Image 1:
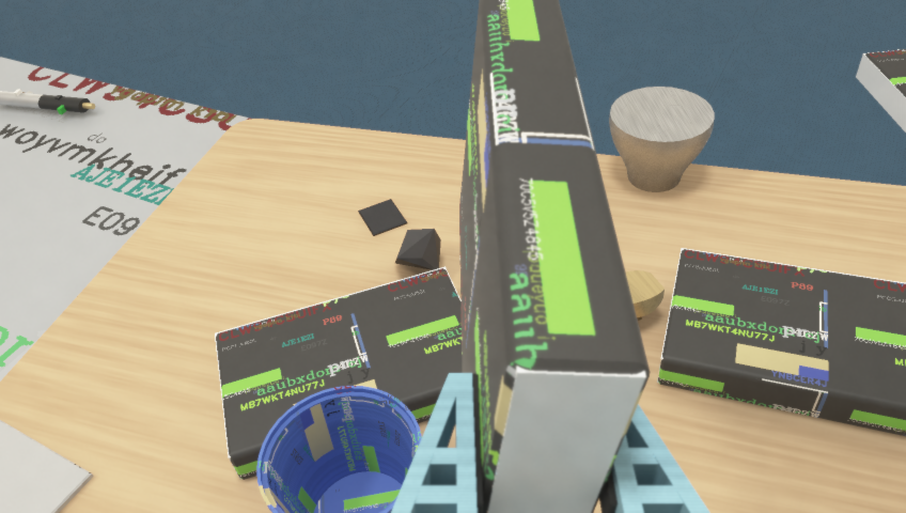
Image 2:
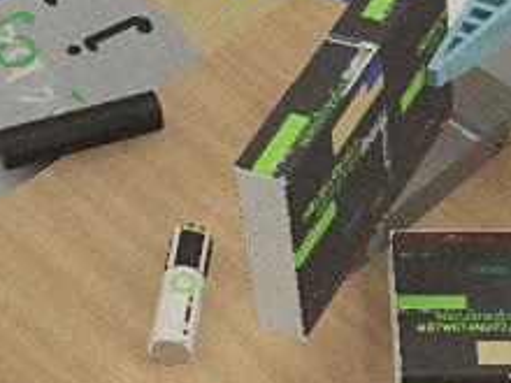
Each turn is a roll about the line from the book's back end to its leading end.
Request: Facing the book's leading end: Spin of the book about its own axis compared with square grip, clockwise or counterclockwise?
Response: counterclockwise
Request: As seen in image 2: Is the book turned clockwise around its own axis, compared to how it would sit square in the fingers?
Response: no
